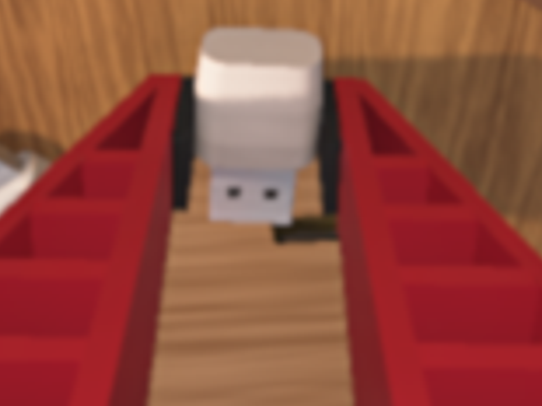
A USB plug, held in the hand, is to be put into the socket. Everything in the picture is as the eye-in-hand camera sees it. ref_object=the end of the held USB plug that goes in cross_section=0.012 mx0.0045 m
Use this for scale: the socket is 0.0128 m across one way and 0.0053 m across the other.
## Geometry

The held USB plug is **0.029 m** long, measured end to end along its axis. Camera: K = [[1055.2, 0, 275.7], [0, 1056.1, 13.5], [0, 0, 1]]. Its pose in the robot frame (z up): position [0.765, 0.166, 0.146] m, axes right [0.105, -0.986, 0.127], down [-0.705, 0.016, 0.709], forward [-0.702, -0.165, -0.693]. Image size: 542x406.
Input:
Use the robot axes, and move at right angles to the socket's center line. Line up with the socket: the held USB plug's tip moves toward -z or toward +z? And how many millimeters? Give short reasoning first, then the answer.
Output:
Move to the right ≈ 9.6 mm, along [0.00, -0.96, 0.29]
Move away from the viewer ≈ 12.4 mm, along [0.00, -0.29, -0.96]
z: 9.6 × 0.29 + 12.4 × -0.96 = -9.1 mm
Answer: -z, 9.1 mm
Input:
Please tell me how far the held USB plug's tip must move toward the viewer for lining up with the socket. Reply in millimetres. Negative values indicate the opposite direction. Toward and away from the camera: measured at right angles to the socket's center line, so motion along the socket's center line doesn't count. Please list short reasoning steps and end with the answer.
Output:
Tip at (250, 212), socket at (309, 229)
Gap along the axis ≈ 19.3 mm
Pushed straight in, it lands at (239, 281)
Its miss has a component of 65.4 px toward the viewer
Scale that way ≈ 5.26 px/mm
Offset = 65.4 / 5.26 = 12.4 mm
Answer: -12.4
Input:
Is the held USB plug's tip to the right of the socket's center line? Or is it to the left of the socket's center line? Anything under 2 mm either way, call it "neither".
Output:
Left
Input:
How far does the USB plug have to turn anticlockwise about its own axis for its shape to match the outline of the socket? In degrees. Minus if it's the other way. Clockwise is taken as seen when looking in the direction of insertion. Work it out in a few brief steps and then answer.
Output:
Across its tip, its midline runs from (209, 211) to (290, 214)
Matched to the socket, that would run from (209, 214) to (290, 210)
So it's rolled about 8° clockwise
Answer: 8
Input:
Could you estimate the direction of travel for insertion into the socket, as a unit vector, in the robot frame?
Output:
[-1.00, 0.00, 0.00]
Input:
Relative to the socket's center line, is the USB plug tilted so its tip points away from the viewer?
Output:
No
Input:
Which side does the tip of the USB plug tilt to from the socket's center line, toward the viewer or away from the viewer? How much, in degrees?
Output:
Toward, 13 degrees
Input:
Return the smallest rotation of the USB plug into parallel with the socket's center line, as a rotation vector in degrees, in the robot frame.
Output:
[0, -14, 0]
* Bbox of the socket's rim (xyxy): [269, 214, 348, 244]
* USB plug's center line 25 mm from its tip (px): (260, 72)
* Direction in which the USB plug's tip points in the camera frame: [-0.07, 0.86, 0.51]
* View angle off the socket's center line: 34 degrees
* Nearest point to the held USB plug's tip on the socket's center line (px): (324, 159)
